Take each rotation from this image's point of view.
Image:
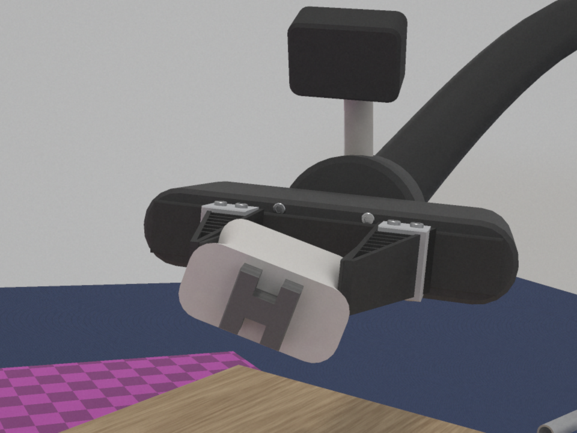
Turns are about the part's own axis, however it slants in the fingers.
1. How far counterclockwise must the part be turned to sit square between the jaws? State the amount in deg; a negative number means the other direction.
16
